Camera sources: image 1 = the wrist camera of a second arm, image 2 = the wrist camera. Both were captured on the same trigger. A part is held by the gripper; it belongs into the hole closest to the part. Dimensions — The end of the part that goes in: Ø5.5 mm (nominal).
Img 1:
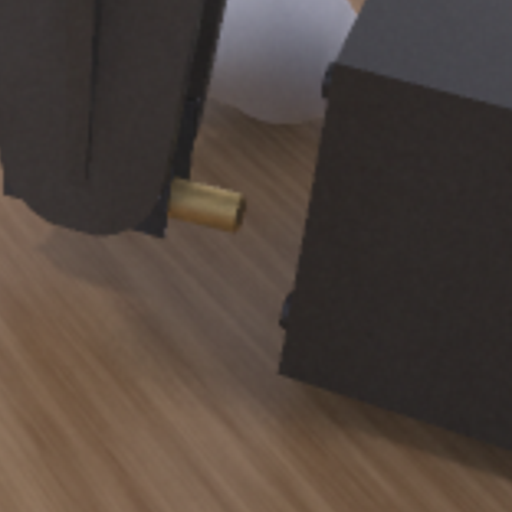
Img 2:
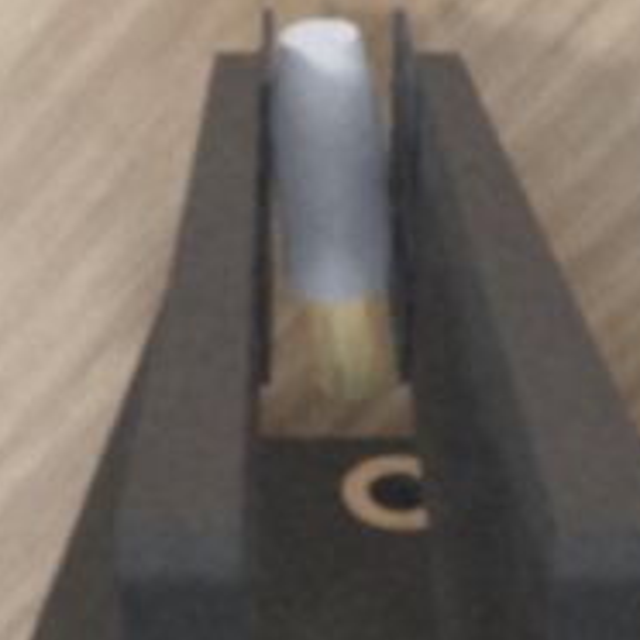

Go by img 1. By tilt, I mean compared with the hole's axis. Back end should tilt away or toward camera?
away

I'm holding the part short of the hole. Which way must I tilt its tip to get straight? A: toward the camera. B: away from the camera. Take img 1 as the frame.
A

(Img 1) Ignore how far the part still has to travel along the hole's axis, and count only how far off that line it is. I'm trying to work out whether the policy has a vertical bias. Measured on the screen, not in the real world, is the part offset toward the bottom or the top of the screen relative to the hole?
Bottom

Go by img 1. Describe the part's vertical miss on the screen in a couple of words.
Too far down

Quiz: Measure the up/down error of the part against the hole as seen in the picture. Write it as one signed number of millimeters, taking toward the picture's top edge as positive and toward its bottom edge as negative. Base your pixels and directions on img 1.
-2.8 mm

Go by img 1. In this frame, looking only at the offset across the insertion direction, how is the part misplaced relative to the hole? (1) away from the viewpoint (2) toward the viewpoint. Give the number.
2

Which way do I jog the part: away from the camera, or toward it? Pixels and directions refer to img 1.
away
